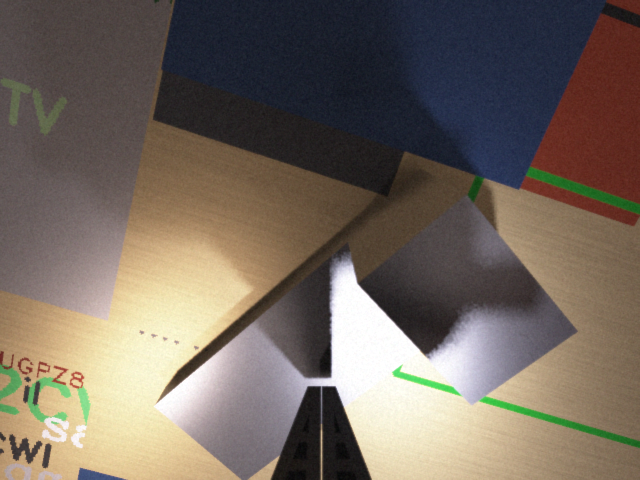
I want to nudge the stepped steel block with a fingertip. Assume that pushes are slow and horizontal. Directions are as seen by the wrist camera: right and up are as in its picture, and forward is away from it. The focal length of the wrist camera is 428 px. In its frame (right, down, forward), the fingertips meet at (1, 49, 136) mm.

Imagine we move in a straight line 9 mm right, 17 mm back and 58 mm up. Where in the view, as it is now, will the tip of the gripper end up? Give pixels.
(355, 208)

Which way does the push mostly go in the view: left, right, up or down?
up

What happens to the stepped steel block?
It slides, and turns clockwise by about 15° (seen from above).

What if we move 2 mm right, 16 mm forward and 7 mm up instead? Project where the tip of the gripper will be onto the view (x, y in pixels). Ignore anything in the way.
(326, 356)

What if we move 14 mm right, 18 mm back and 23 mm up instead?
(371, 335)

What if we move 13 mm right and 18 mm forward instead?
(358, 375)
